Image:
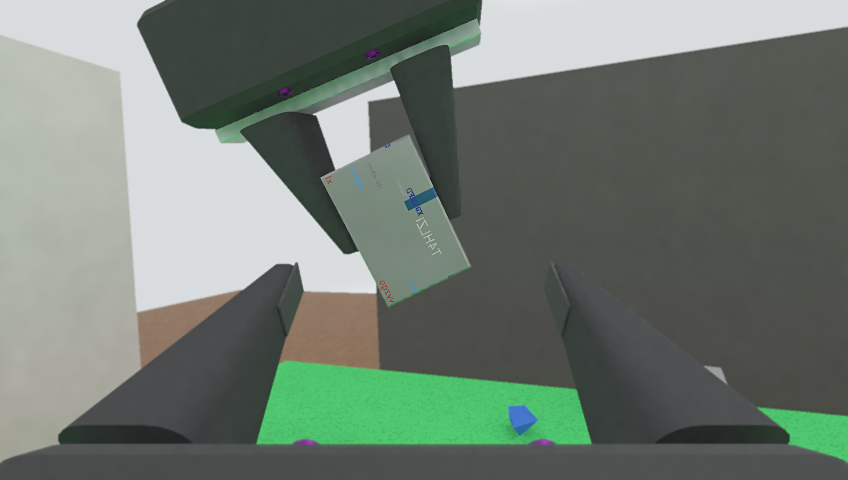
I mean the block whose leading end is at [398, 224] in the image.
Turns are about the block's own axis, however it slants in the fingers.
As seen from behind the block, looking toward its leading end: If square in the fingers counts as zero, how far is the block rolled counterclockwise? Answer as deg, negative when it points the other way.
-5
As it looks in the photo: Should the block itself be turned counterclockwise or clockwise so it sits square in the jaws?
clockwise
